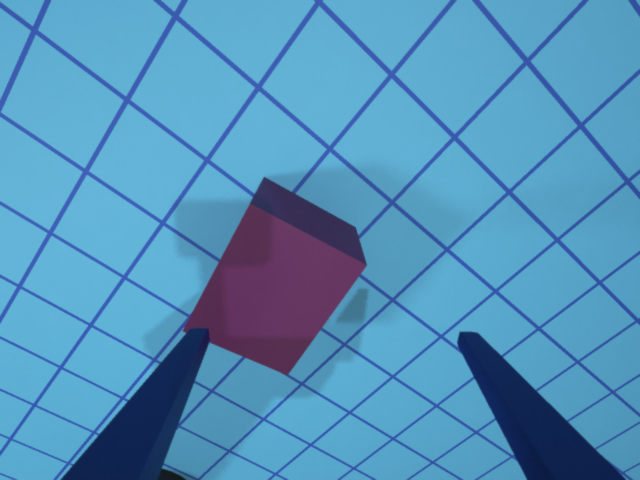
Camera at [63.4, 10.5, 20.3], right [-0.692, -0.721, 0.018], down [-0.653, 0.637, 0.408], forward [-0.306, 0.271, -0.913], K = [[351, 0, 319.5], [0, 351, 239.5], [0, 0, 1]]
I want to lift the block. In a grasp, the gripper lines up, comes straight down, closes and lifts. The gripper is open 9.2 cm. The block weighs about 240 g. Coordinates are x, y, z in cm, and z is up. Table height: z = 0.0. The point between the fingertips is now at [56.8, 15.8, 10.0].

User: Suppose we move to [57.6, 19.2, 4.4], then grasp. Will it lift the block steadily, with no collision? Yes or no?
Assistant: Yes

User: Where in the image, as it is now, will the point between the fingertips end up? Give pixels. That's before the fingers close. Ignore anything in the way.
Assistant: [271, 294]

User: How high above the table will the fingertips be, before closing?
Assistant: 4.4 cm

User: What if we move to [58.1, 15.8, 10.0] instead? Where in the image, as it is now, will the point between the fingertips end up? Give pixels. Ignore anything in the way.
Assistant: [309, 313]

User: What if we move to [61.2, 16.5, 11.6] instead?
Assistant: [219, 298]
